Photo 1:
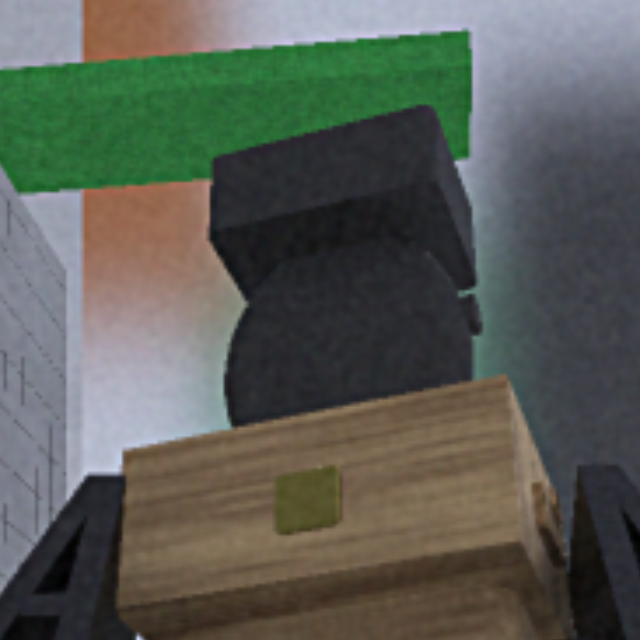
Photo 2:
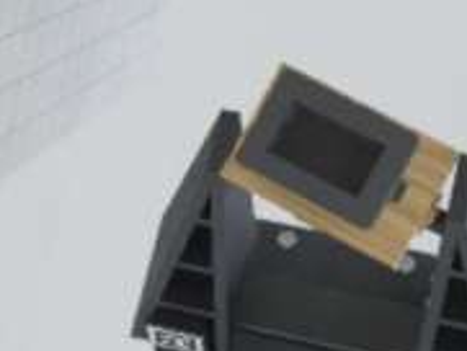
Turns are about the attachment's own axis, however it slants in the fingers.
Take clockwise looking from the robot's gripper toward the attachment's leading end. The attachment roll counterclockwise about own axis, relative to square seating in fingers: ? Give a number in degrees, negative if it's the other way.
17.2
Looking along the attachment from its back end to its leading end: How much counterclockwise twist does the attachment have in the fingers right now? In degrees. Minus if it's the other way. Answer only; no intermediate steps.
17.2
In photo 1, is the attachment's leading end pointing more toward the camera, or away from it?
Away
